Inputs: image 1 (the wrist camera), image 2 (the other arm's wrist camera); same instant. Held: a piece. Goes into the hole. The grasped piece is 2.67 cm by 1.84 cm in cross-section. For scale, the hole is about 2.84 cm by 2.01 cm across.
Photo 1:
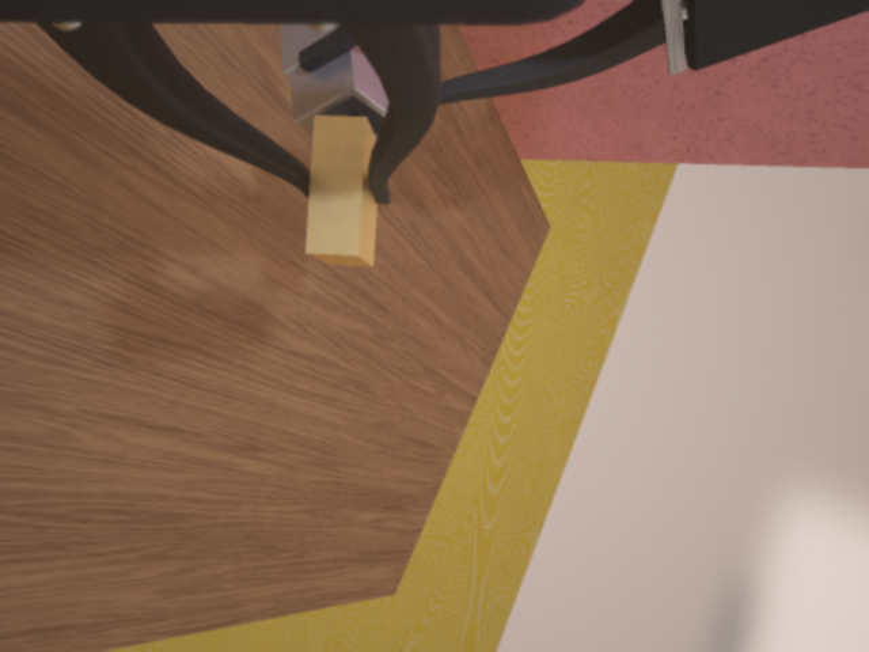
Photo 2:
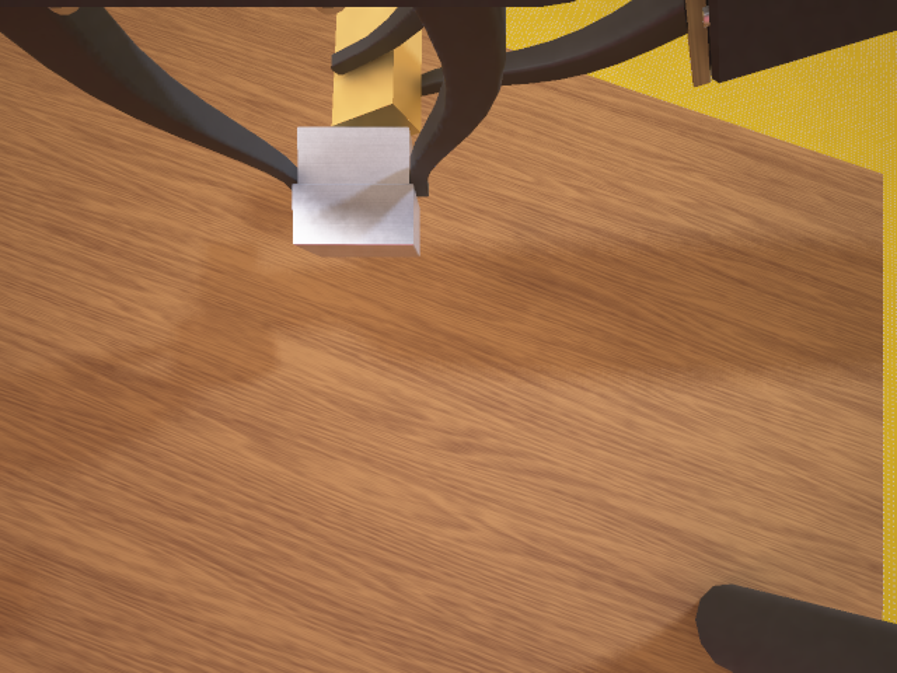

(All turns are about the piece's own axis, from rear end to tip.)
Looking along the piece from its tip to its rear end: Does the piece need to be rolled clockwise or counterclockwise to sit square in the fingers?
counterclockwise
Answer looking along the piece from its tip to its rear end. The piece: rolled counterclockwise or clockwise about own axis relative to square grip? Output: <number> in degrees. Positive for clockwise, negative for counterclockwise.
4
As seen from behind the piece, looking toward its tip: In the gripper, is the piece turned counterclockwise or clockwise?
counterclockwise
